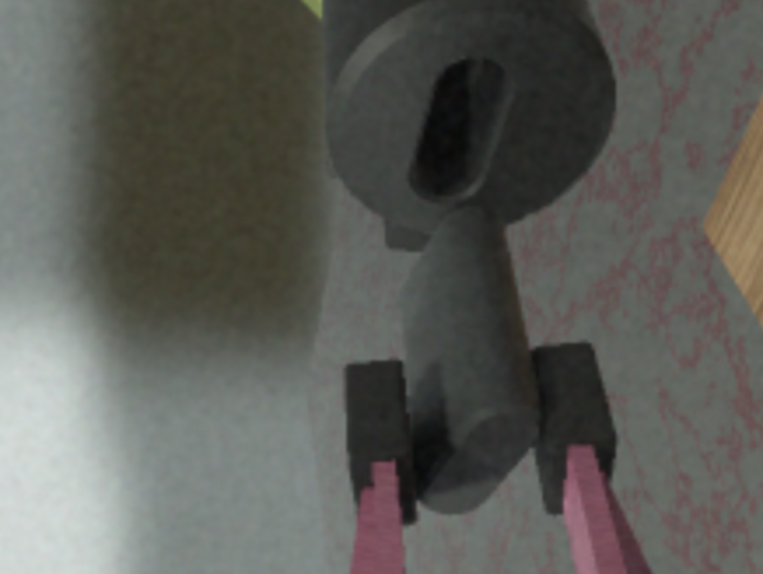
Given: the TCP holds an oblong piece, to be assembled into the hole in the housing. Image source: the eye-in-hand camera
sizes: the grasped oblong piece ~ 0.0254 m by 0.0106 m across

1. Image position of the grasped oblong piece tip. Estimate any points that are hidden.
(448, 263)
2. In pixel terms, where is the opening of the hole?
(459, 134)
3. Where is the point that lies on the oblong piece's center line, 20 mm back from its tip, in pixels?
(461, 353)
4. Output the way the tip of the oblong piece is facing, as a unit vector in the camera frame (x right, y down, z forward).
[0.02, -0.74, 0.67]
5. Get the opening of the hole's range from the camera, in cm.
16.8 cm
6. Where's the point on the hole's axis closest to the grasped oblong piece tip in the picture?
(466, 173)
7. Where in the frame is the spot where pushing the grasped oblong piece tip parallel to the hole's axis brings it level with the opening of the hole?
(442, 223)
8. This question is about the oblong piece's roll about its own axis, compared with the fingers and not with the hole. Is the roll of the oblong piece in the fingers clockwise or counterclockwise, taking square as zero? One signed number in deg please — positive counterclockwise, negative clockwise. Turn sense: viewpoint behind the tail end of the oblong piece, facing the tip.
-27.0
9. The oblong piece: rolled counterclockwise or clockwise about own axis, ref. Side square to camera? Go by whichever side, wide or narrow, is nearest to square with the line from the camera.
Clockwise
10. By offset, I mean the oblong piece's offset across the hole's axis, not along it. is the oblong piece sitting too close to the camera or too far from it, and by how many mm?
too far from the camera, 16.9 mm
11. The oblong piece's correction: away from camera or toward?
Toward the camera.
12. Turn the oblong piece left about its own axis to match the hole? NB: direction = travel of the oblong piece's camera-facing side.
Yes
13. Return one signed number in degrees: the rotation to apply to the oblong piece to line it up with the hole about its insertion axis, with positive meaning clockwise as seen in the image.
-11.0
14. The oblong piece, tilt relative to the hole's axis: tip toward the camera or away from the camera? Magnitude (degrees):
0.4 degrees toward
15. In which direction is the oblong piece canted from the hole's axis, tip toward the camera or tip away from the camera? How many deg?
0.4 degrees toward
